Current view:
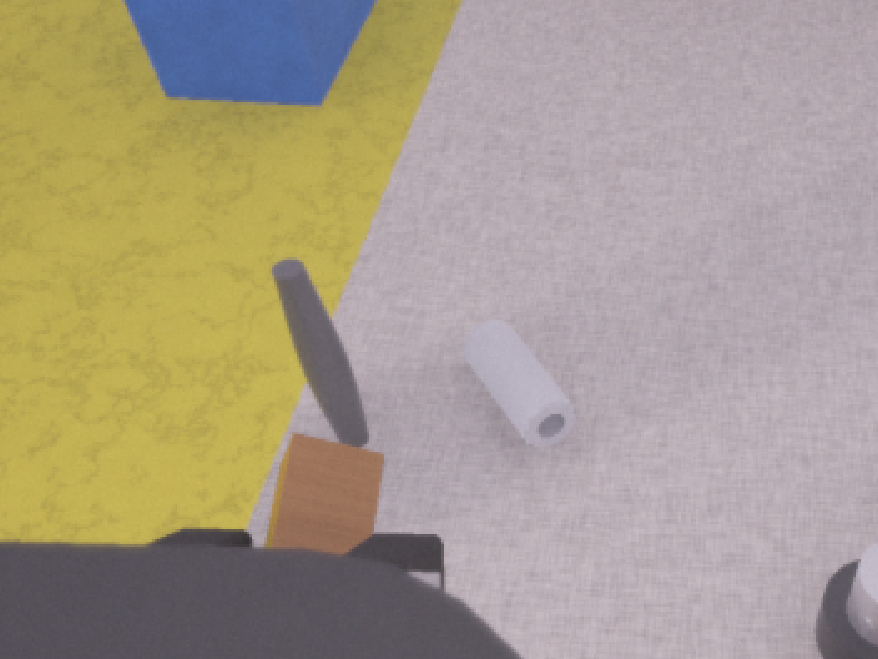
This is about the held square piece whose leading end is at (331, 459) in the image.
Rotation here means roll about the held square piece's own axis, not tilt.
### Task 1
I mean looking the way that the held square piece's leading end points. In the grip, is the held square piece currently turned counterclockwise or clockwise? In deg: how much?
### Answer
clockwise, 29°
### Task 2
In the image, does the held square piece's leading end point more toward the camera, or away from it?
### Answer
away
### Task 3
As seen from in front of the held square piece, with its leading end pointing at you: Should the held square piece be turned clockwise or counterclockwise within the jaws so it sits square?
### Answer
clockwise
